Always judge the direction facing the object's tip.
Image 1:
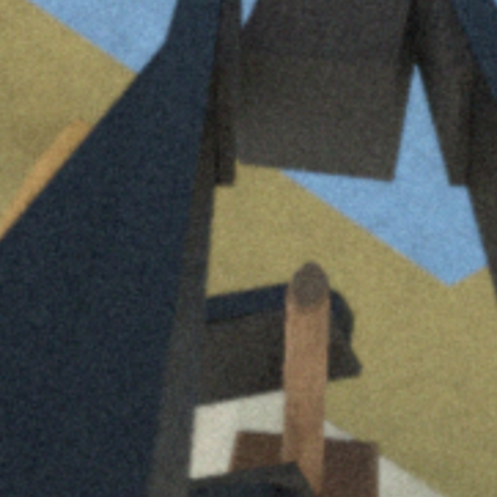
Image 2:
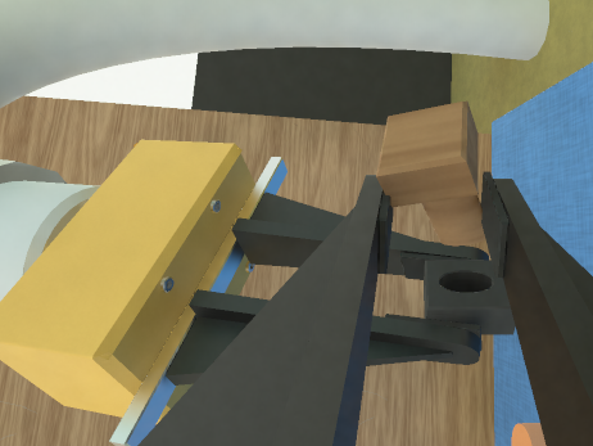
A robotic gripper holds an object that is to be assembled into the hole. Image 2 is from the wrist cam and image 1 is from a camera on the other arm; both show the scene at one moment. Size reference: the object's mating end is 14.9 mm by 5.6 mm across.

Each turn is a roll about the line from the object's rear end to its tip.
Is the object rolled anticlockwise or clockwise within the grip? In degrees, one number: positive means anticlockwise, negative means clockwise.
4
